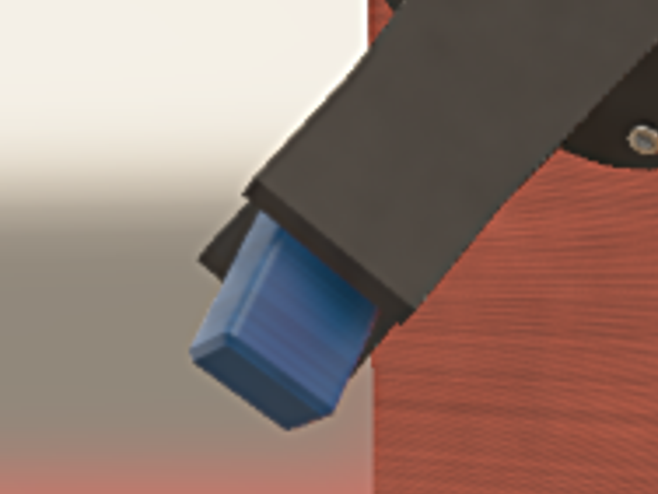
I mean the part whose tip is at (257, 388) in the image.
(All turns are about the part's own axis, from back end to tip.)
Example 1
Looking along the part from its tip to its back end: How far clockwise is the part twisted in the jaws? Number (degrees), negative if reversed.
+14
